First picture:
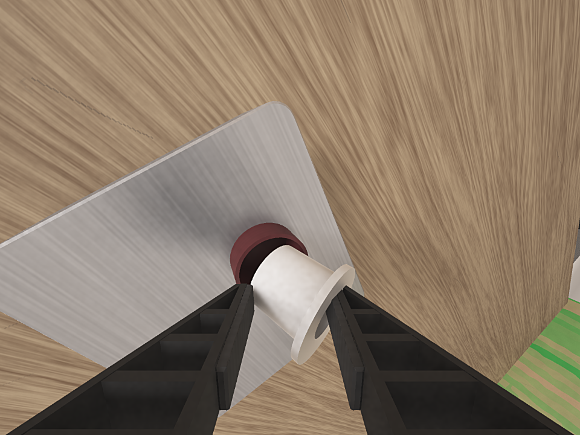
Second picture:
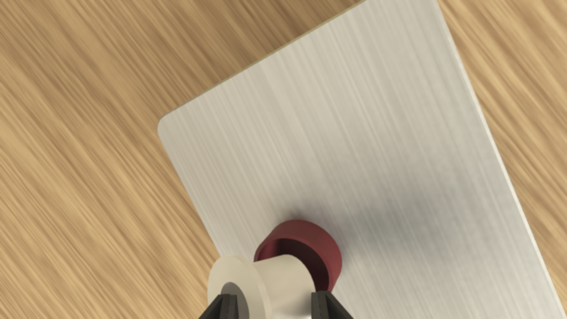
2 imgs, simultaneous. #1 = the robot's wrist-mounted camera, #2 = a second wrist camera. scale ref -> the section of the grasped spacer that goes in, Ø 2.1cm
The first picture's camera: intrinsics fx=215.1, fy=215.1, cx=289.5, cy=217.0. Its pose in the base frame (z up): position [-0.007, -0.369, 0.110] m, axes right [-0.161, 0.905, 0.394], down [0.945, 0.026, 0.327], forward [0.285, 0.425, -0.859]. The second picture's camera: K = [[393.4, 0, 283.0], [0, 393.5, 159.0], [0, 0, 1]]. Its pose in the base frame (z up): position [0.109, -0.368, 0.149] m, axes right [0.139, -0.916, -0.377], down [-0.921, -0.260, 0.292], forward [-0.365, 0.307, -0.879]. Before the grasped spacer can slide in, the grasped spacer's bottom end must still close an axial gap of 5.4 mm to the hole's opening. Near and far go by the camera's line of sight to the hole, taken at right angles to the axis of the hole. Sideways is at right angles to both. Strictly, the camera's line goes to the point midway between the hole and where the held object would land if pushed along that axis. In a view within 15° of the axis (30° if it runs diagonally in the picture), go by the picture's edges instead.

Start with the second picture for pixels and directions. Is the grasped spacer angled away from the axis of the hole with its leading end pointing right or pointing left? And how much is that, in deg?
30 deg right
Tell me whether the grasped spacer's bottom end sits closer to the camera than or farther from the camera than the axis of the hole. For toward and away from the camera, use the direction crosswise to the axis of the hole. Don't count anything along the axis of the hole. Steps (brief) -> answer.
The second picture: leading end at x=291, y=289, hole at x=291, y=273
The first picture: leading end at x=274, y=274, hole at x=274, y=269
Let g be the gap along the axis, d the offset away from the second picture's camera, and s the offset to the right in the second picture
s ≈ 2.6 mm
In the second picture it looks 4.0 mm out along the axis: 0.64 g + 0.77 d - 0.01 s = 4.0
In the first picture it looks 1.3 mm out along the axis: 0.62 g - 0.48 d - 0.62 s = 1.3
Solving: g = 5.3 mm, d = 0.8 mm
Answer: farther
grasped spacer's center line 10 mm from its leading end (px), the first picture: x=298, y=292
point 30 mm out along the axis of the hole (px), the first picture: x=318, y=340
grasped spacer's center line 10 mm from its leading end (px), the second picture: x=265, y=298
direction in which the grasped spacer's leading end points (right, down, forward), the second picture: [0.76, -0.04, 0.65]
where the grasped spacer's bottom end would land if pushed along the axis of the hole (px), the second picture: x=297, y=279
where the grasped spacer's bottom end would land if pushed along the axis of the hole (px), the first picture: x=268, y=265
